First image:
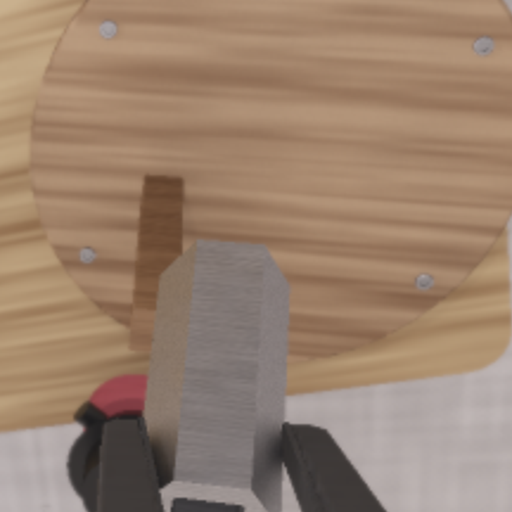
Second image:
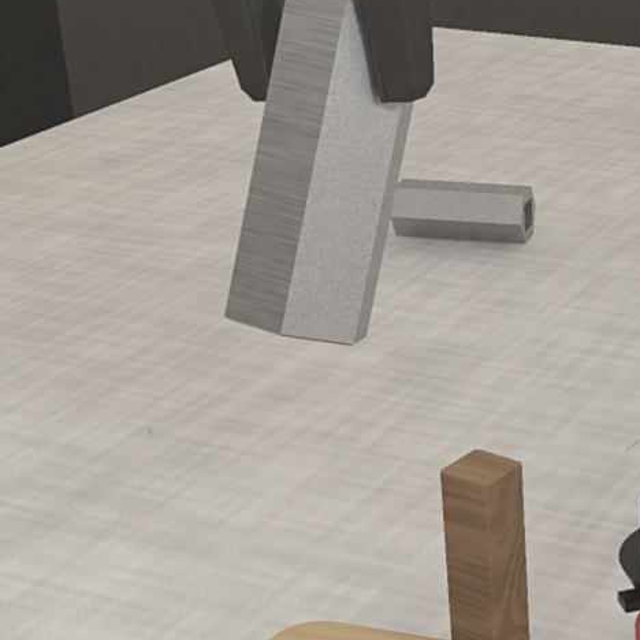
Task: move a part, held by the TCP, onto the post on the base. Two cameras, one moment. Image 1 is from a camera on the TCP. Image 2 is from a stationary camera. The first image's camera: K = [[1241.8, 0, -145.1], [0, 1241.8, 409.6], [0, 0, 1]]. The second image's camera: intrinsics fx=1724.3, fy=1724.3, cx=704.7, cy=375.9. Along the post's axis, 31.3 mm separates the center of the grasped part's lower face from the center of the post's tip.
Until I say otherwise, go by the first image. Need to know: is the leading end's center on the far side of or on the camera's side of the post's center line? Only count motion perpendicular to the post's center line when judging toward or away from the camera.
camera's side

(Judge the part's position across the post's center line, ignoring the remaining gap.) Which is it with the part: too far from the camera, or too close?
Too close to the camera, 26.2 mm.

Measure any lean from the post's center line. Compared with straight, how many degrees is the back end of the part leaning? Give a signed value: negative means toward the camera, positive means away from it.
+21°

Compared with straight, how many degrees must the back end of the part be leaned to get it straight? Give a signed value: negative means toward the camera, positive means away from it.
-21°

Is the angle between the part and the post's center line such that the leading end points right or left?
right

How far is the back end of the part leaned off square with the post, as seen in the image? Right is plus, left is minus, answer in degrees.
-4°

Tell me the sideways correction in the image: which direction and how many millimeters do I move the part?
Left, 12.1 mm

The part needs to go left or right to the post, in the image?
Left

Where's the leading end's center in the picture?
(224, 279)

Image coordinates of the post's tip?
(154, 332)

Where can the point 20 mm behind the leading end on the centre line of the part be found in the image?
(216, 373)

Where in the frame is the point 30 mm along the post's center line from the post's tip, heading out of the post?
(151, 410)

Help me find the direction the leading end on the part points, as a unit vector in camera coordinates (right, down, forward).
[0.23, -0.79, 0.57]

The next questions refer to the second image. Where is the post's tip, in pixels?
(481, 467)

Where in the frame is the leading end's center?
(296, 328)

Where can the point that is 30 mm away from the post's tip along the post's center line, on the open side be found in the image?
(471, 289)

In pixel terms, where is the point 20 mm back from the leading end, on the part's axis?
(324, 188)

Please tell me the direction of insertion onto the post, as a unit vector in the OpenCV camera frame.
[0.00, 0.91, 0.41]

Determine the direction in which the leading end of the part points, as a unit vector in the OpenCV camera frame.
[-0.22, 0.97, 0.11]

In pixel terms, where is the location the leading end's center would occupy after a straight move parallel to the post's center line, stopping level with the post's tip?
(316, 525)

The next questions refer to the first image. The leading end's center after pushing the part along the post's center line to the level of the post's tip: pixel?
(220, 206)

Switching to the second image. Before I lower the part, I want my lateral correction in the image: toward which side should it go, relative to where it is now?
The right.

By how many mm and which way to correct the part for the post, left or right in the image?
25.2 mm right
